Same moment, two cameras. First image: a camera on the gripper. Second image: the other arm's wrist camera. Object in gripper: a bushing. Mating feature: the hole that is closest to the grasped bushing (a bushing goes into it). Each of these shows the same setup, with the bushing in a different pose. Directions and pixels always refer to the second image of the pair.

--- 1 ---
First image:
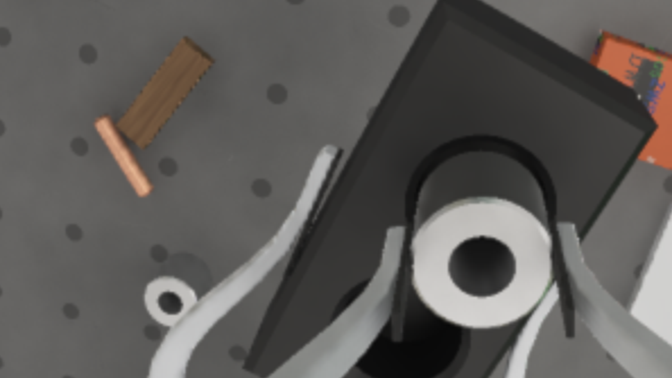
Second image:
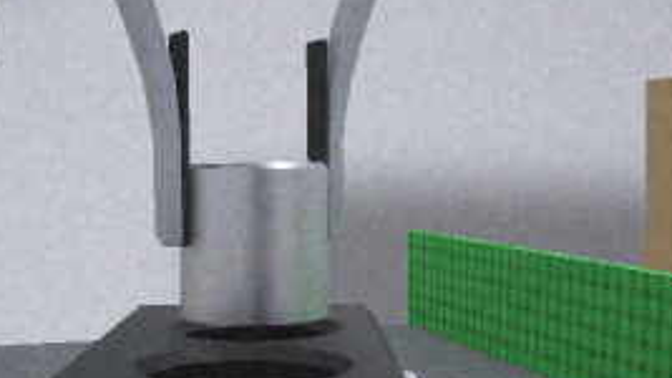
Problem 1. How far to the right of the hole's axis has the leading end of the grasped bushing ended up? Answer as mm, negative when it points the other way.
0.0

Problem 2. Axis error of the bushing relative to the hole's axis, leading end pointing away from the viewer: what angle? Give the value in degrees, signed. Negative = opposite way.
0.0

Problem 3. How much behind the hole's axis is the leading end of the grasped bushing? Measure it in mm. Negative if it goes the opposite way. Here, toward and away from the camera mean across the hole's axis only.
0.0
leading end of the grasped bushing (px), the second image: [254, 314]

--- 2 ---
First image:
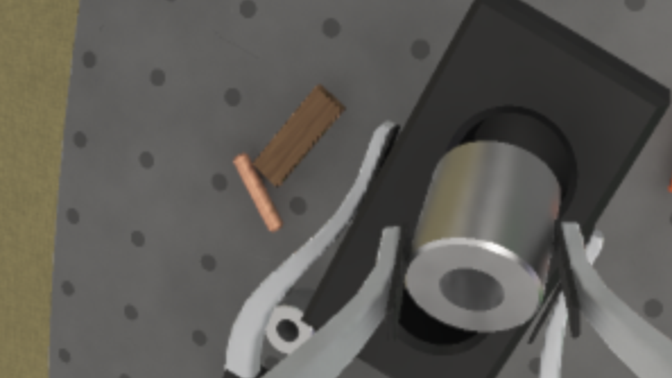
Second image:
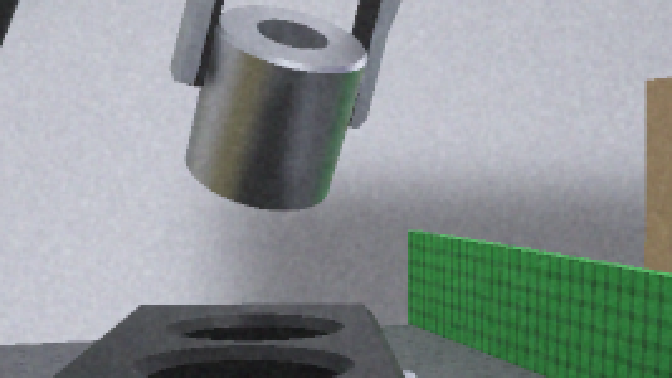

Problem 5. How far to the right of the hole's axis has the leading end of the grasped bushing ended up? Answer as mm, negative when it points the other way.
0.8

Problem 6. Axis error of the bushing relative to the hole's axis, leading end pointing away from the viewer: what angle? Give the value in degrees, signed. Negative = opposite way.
29.0

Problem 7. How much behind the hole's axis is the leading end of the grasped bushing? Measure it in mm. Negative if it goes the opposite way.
2.6
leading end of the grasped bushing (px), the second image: [257, 170]

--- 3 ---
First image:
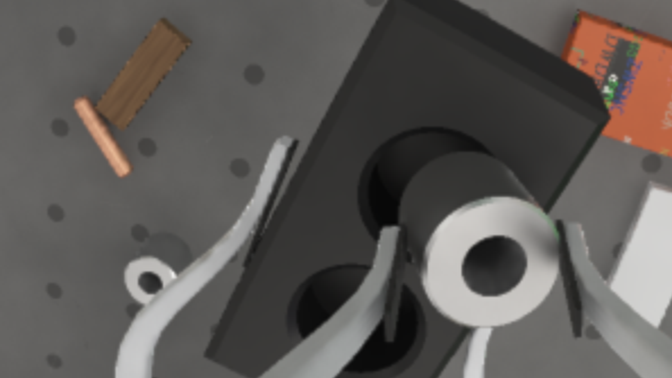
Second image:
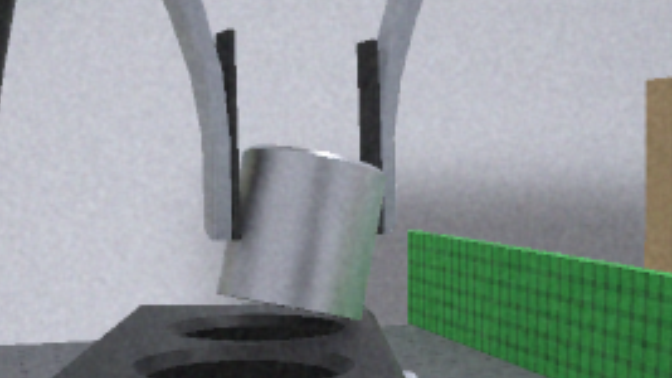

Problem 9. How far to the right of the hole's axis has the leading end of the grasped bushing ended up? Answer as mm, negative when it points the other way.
6.0

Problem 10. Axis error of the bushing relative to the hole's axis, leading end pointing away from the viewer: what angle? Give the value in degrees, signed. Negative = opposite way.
-7.8

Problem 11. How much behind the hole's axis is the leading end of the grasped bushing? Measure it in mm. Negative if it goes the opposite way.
1.5
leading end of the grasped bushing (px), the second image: [288, 307]

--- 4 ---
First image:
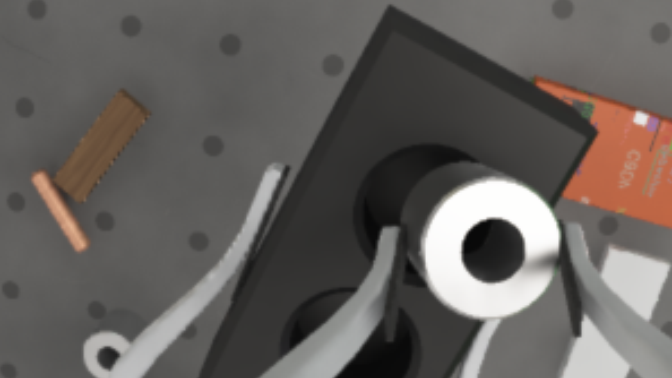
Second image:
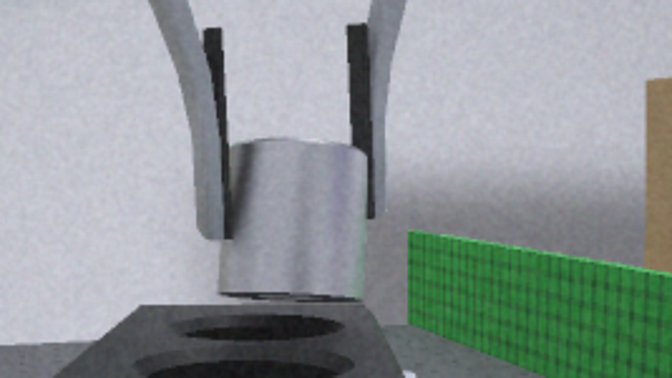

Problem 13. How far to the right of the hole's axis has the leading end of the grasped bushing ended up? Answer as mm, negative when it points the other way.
6.4

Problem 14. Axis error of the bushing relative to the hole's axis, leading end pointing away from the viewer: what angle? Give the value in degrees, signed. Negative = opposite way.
-10.2

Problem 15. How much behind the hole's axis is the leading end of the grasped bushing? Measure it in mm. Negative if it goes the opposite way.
2.9
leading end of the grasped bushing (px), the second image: [290, 297]

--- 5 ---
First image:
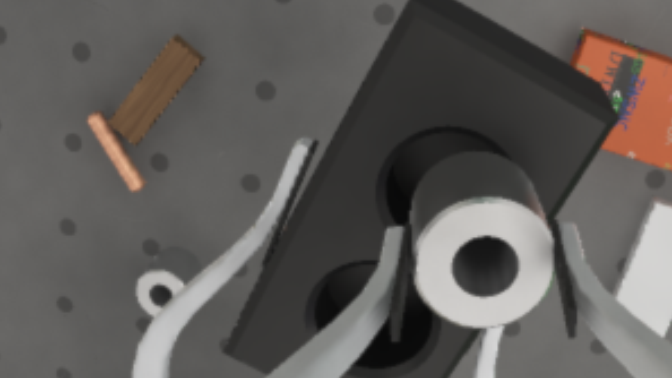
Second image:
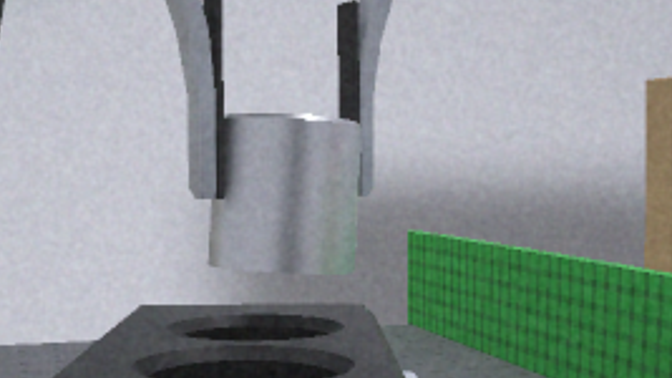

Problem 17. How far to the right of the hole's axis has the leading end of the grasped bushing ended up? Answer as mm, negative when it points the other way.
4.7

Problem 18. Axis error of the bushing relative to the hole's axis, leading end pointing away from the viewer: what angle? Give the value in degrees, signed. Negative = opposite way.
-1.9

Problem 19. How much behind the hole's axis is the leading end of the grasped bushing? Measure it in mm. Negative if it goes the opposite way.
3.1
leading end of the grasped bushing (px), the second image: [280, 268]
